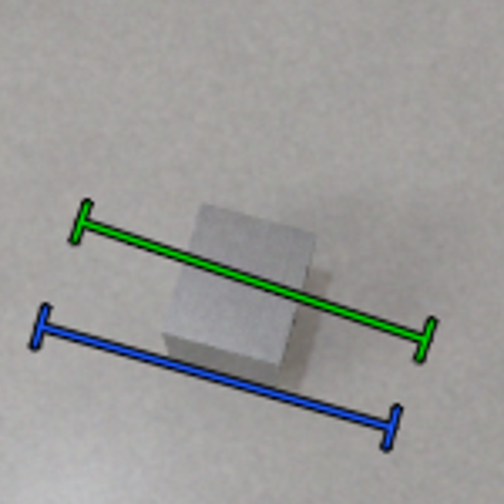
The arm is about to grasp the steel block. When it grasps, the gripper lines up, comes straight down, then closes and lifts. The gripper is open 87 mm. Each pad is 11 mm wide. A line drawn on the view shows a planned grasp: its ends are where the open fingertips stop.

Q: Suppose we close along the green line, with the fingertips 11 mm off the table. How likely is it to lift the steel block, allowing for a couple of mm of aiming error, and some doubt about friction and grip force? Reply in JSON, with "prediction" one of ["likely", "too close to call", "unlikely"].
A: {"prediction": "likely"}
